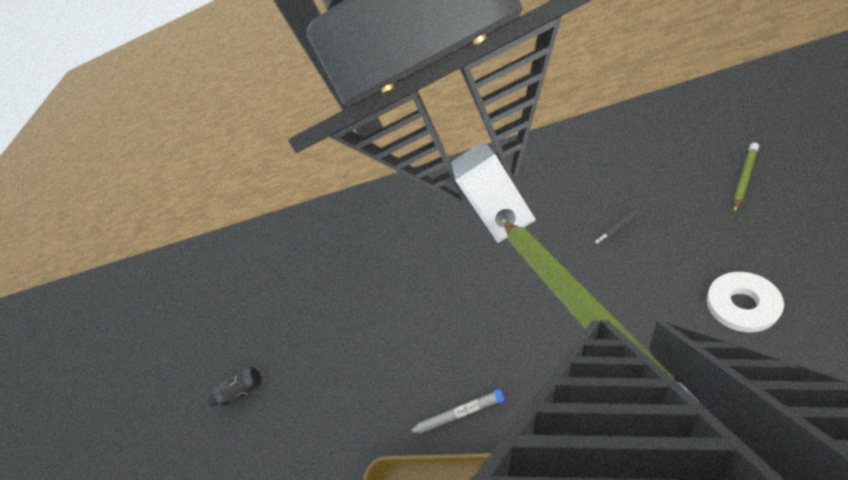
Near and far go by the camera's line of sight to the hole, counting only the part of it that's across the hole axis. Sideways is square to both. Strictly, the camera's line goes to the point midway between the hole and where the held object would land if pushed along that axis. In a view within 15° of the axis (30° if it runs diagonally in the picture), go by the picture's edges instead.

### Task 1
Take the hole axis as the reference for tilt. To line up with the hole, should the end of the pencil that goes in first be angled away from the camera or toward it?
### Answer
away
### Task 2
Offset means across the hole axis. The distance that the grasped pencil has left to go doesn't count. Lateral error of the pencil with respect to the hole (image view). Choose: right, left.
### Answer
Left
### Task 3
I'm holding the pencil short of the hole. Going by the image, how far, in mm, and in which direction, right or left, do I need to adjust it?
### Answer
1 mm, right
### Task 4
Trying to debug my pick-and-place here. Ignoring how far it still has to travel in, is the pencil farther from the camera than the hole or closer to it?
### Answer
Closer
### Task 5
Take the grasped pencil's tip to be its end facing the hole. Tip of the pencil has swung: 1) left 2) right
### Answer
1
